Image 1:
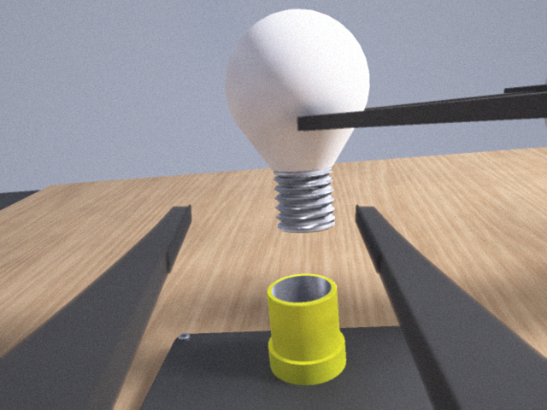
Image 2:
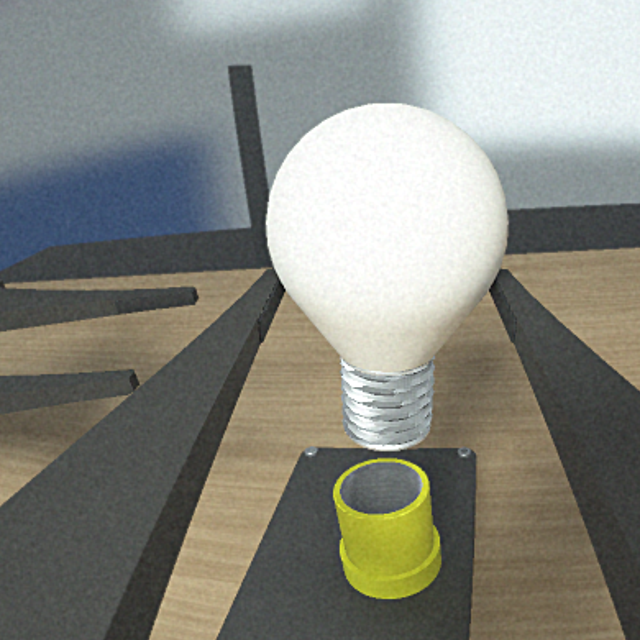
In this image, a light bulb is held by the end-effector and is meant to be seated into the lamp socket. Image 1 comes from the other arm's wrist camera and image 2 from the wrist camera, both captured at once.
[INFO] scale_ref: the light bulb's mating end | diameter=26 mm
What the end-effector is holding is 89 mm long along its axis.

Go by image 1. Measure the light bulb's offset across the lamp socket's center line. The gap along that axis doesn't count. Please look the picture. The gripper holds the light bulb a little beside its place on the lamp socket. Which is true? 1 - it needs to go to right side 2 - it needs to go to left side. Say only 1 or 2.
2
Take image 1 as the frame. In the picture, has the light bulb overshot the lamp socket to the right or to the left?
It has overshot to the right.
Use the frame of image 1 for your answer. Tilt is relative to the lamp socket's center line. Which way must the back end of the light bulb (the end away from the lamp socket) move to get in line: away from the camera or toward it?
Toward it
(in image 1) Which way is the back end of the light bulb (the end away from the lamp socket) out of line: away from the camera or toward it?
Away from the camera
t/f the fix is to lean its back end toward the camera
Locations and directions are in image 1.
true
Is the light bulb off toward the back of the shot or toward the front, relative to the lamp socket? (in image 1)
Toward the back
